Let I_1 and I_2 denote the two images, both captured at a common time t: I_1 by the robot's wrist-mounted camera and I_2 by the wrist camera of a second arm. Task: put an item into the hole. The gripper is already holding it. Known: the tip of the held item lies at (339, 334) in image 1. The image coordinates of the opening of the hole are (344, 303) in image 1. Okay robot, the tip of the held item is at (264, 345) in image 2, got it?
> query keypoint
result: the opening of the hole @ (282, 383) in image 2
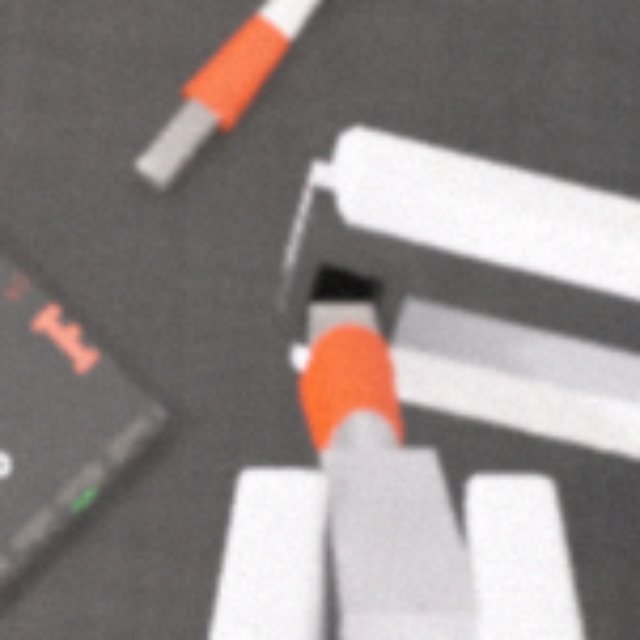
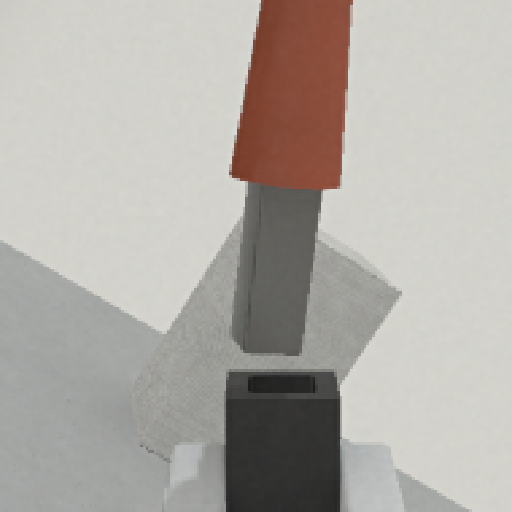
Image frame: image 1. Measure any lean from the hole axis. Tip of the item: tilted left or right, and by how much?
Left by 4°
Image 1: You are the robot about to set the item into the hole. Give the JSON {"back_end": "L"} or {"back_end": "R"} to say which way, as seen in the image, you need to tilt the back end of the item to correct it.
{"back_end": "L"}
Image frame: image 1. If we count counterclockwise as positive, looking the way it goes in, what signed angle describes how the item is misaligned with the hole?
15°
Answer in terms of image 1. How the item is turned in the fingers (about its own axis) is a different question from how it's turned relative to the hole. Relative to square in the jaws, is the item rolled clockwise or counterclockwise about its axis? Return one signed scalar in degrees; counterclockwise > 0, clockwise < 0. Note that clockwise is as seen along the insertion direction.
0
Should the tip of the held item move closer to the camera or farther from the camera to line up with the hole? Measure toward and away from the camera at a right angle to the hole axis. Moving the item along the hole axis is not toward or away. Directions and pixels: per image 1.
closer
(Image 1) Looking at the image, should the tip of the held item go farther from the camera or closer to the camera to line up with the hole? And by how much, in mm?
1.7 mm closer
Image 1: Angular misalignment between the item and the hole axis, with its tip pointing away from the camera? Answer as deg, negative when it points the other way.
6
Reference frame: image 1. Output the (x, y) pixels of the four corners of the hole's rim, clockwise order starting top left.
(319, 262), (387, 281), (368, 344), (300, 325)
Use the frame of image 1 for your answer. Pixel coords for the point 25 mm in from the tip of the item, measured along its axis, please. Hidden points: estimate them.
(354, 412)
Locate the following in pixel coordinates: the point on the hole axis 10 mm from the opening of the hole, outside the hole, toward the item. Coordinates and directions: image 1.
(340, 340)
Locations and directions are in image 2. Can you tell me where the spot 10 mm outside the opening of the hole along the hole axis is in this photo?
(282, 286)
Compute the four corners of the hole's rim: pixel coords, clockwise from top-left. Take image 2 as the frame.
(248, 375), (314, 375), (317, 392), (247, 392)
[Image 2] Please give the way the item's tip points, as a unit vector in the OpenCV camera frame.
[-0.12, 0.95, 0.30]
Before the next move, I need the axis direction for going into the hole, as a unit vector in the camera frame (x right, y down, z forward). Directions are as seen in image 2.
[0.00, 0.97, 0.25]
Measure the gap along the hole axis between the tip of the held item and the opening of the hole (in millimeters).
4.0
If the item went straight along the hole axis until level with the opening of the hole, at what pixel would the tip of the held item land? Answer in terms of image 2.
(264, 384)
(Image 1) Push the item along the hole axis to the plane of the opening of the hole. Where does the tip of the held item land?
(341, 320)
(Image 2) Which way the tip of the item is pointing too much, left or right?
It points too much to the left.
